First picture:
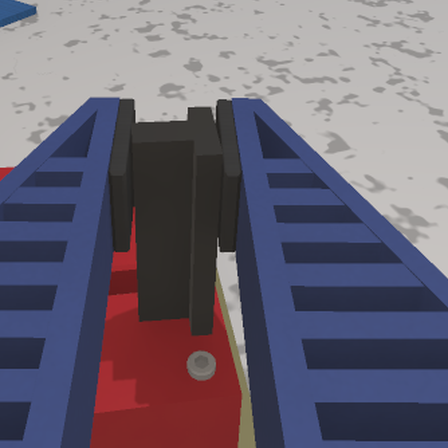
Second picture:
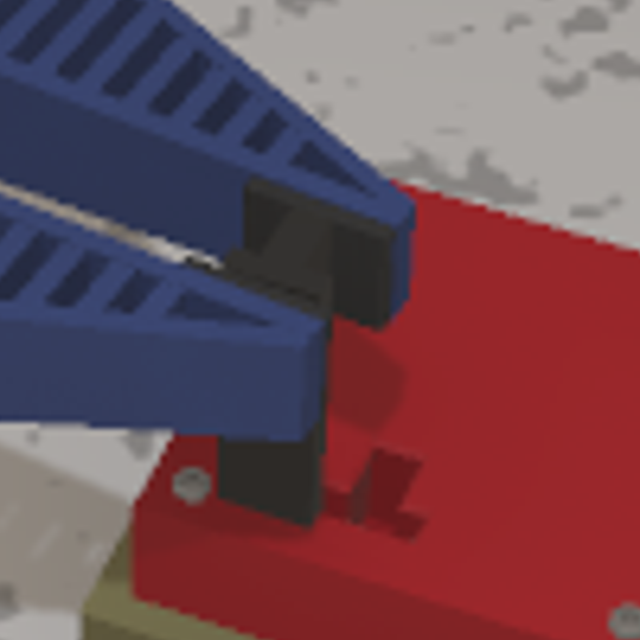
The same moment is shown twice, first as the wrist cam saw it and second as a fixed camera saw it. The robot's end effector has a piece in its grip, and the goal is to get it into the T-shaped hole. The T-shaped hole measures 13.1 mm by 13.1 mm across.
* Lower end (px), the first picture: (173, 307)
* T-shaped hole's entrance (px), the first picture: (134, 278)
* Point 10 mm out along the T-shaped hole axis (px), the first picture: (132, 238)
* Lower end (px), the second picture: (283, 480)
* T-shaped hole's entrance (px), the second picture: (379, 485)
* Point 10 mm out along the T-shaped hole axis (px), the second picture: (386, 428)
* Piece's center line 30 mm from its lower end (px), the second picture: (289, 296)
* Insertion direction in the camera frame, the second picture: [-0.01, 0.60, 0.80]
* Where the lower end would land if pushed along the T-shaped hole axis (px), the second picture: (282, 495)
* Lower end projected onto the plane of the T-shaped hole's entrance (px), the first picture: (173, 317)

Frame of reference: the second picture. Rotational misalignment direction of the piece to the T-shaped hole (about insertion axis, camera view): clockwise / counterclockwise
clockwise

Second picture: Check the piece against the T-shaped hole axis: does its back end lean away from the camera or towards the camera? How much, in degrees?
0°

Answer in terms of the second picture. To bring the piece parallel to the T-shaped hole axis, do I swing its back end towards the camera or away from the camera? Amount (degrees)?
0°

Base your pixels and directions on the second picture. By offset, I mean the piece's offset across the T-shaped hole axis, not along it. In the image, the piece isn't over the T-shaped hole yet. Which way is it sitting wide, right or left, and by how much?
Left, 11.6 mm

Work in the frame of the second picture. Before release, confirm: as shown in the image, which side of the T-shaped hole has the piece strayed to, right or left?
Left

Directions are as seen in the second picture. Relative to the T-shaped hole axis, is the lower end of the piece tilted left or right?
Right

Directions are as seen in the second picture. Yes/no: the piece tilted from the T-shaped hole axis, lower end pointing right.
Yes

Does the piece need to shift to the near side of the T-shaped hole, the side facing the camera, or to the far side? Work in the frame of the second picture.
far

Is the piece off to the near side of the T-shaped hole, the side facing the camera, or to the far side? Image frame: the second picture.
near

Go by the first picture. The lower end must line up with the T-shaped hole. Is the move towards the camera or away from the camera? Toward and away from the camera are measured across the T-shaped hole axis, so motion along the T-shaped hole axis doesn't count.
Away

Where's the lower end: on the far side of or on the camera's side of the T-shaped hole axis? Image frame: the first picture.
Camera's side
